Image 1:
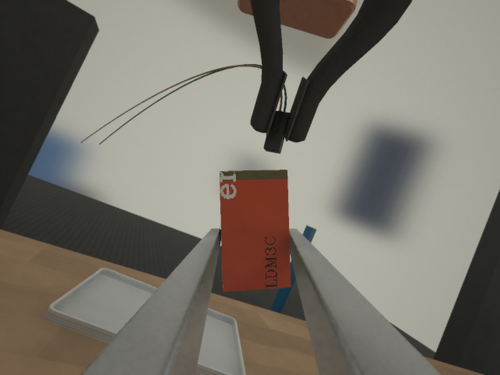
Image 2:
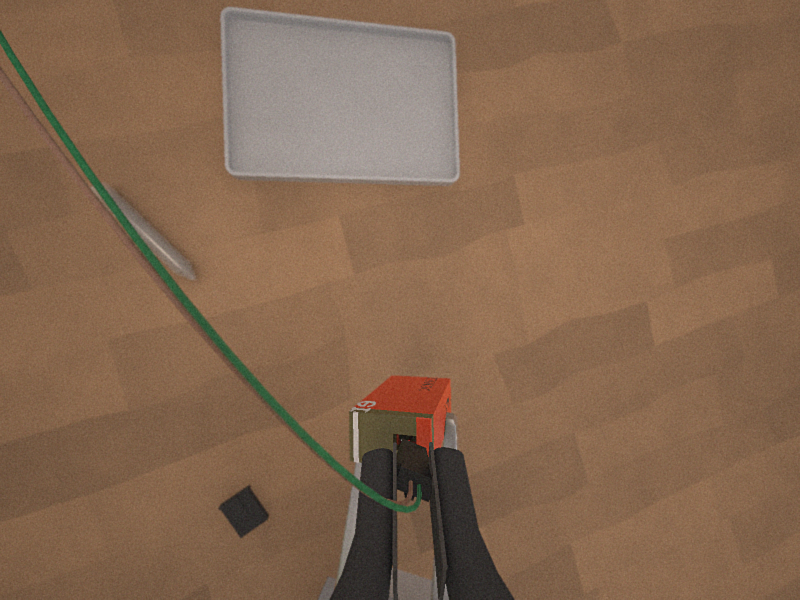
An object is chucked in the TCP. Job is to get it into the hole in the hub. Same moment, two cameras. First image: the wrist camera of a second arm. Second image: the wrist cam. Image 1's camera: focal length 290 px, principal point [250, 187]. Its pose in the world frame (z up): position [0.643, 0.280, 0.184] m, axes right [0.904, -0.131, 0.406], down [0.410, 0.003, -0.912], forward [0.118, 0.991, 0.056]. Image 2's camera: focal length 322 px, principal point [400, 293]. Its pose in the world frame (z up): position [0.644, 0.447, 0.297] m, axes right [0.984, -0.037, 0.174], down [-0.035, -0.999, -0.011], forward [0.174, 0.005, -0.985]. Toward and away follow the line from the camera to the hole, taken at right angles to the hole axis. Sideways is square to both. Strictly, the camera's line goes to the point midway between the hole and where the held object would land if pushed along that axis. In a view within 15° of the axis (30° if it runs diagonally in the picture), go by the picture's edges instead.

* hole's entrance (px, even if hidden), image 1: [263, 171]
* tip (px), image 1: [271, 151]
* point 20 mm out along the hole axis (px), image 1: [262, 124]
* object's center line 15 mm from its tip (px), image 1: [280, 118]
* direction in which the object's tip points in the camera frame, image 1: [-0.25, 0.96, -0.08]
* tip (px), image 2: [411, 450]
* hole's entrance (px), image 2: [404, 443]
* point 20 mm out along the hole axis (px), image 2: [383, 479]
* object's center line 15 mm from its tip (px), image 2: [414, 478]
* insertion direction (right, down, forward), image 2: [0.27, 0.00, 0.96]
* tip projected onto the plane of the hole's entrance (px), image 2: [418, 436]
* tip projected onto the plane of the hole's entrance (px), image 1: [272, 171]

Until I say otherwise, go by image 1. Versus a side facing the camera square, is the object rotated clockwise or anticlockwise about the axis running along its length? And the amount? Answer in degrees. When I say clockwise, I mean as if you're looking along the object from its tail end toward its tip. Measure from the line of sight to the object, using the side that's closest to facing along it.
Unclear from this view: probably between 36° clockwise and 7° clockwise. A closer look or another angle would help.

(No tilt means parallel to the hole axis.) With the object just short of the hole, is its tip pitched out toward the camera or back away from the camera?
Out toward the camera

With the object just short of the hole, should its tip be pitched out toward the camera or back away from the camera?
Back away from the camera

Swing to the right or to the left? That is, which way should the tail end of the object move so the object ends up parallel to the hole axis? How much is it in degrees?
left, 16°

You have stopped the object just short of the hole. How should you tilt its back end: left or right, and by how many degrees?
Left, 16°

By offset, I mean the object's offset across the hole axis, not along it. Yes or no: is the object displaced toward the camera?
No

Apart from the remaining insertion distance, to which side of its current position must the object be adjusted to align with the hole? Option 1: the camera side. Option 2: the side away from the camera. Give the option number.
1

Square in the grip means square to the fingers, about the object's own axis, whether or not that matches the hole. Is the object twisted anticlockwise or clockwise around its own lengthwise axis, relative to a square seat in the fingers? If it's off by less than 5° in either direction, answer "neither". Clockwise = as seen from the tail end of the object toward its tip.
clockwise

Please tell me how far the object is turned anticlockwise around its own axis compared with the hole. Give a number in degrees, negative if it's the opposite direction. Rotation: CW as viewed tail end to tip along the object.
-23
